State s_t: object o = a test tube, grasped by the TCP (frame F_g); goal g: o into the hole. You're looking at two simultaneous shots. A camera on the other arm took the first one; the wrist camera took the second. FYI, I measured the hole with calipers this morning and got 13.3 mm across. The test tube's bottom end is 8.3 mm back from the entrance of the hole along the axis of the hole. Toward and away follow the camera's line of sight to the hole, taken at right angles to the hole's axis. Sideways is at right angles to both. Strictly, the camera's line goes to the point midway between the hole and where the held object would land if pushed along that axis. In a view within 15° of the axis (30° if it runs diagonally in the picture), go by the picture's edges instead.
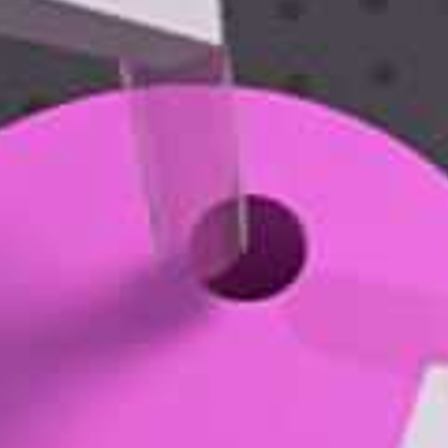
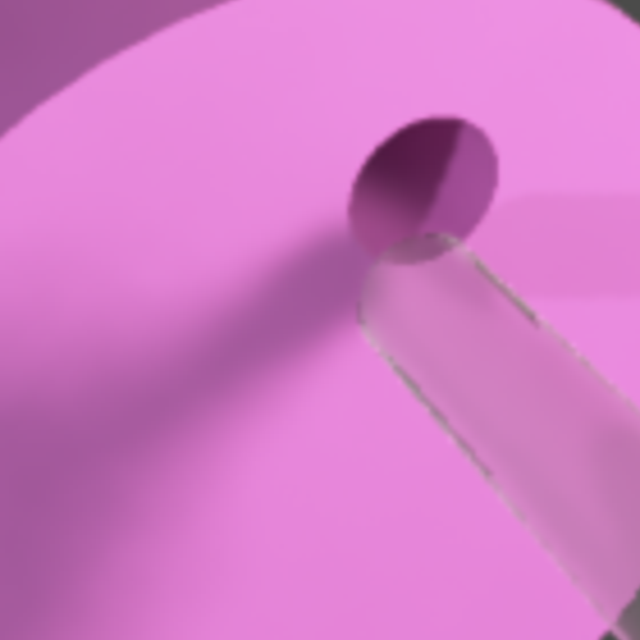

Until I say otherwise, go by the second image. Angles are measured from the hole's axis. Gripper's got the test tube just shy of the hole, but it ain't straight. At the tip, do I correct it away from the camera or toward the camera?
Toward
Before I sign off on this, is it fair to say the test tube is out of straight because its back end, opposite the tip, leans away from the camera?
No
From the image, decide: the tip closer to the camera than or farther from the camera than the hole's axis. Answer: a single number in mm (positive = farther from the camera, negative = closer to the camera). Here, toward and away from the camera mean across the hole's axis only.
0.5
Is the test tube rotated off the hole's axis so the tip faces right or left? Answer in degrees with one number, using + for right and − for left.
-3.8
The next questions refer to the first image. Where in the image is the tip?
x=201, y=241
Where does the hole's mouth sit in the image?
x=248, y=247
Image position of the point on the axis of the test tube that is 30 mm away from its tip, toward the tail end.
x=176, y=72
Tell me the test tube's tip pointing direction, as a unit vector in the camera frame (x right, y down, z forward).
[-0.04, 0.53, 0.85]
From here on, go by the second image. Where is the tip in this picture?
x=414, y=289
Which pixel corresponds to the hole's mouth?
x=425, y=190
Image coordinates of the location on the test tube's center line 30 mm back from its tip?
x=600, y=486
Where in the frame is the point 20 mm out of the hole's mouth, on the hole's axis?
x=530, y=315
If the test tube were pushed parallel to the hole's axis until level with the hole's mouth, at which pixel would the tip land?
x=376, y=238
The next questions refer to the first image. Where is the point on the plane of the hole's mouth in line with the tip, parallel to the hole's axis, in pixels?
x=208, y=274
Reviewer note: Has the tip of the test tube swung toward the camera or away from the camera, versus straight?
The tip has swung 5.2° toward the camera.
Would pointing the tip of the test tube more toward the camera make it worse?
Yes
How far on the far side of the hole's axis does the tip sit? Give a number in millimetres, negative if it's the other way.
-2.2
